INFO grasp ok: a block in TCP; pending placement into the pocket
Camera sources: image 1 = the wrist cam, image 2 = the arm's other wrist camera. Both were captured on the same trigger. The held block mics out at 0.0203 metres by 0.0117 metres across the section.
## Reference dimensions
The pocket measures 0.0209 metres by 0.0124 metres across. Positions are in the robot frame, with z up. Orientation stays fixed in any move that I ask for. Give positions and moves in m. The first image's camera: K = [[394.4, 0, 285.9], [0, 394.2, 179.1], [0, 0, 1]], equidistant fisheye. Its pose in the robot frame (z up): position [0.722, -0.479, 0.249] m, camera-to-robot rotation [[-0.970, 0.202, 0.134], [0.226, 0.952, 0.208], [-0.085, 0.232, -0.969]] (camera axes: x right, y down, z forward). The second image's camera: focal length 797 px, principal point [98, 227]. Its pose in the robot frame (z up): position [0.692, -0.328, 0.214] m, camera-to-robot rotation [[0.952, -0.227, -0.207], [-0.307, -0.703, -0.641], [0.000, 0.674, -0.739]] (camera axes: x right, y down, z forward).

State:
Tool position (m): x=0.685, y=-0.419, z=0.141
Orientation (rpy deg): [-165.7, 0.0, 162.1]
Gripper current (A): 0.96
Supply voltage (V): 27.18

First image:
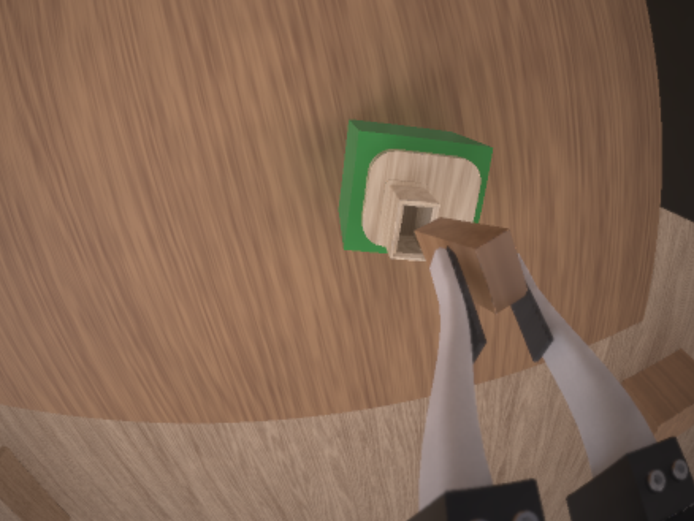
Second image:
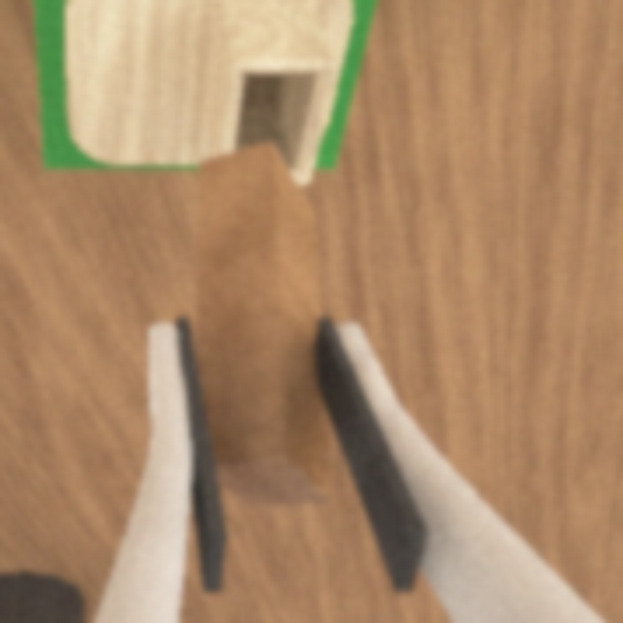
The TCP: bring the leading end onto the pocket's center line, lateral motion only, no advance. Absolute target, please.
x=0.690, y=-0.421, z=0.141

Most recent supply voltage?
27.18 V
